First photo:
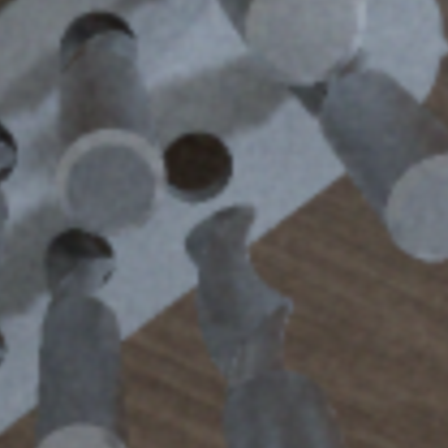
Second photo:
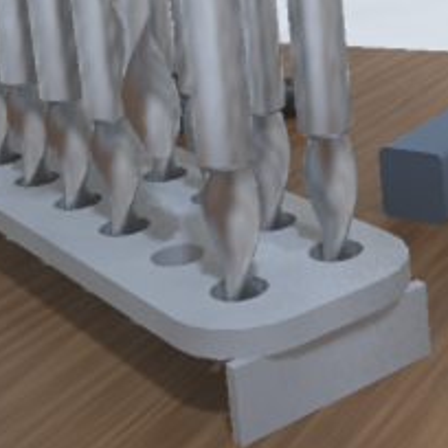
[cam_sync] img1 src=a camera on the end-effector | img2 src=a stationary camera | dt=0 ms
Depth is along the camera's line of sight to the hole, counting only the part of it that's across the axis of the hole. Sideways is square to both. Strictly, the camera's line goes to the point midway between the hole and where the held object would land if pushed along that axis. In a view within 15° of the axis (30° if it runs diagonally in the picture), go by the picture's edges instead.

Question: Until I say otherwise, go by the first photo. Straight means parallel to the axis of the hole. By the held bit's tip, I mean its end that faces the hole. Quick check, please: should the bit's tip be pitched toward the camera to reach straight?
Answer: No
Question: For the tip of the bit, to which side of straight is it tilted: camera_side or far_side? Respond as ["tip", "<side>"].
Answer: ["tip", "camera_side"]
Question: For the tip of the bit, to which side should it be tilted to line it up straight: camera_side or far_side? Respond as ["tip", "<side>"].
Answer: ["tip", "far_side"]
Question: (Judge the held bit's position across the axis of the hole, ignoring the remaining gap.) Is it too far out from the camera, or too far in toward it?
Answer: Too far out from the camera, 1.7 mm.
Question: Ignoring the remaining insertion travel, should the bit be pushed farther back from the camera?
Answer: No.
